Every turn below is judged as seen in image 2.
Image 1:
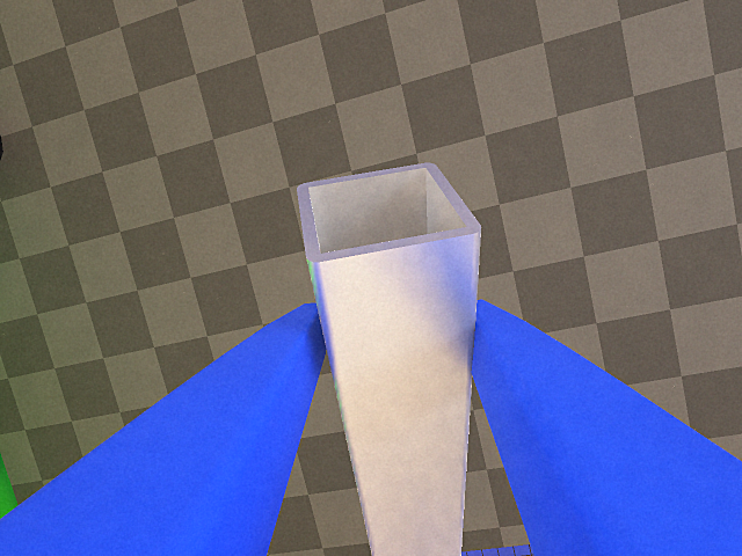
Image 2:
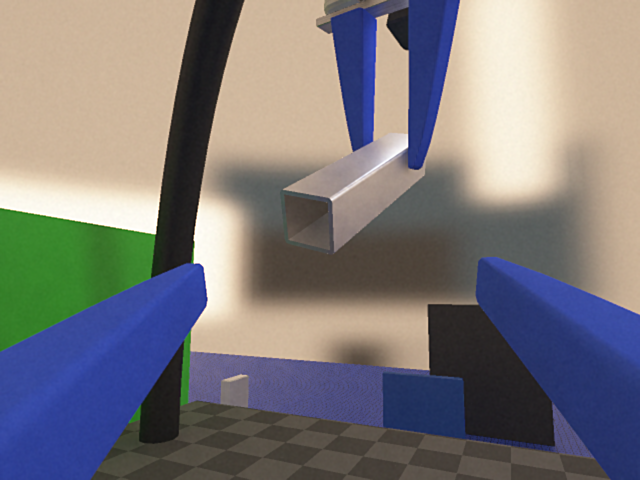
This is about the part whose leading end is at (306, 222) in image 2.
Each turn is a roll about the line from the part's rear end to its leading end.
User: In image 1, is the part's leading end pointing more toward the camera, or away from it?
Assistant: away
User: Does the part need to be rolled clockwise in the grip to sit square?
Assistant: no
